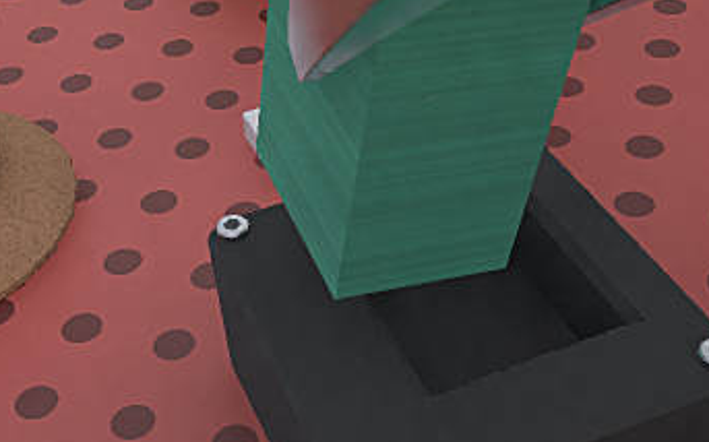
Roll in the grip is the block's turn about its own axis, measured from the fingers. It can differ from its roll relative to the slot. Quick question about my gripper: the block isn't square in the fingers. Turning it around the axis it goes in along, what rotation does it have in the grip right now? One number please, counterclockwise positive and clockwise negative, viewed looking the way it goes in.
-2°

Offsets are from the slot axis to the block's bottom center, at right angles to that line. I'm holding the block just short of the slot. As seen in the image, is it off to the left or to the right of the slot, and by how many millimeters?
To the left, 16.7 mm

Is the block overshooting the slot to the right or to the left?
left

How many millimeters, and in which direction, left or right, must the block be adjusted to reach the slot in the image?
16.7 mm, right

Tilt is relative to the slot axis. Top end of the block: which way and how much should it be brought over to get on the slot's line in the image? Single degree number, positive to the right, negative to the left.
-11°
